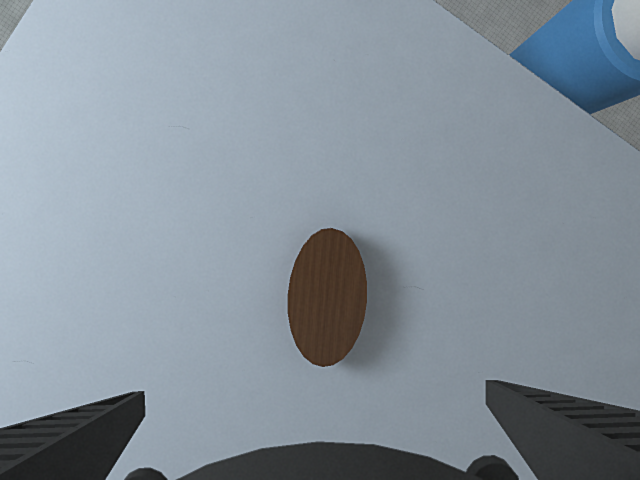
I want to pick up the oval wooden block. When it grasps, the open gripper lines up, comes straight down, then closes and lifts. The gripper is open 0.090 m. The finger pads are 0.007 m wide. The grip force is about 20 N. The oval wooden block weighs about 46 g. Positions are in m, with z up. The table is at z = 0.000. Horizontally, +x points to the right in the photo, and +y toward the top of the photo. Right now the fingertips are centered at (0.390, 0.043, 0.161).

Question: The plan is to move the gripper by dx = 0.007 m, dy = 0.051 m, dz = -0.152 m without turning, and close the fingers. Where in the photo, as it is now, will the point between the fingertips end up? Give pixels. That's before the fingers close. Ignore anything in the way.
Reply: (324, 216)

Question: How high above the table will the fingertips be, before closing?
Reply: 0.009 m

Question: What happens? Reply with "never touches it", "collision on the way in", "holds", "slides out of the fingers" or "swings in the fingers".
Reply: never touches it

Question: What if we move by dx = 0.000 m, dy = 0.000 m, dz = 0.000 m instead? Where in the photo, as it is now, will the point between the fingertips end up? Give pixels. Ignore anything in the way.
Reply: (316, 397)

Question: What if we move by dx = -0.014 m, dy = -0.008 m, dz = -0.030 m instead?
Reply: (274, 376)

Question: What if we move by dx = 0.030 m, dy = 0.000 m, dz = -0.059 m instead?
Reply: (384, 329)

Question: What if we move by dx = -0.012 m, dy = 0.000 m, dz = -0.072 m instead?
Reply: (288, 321)
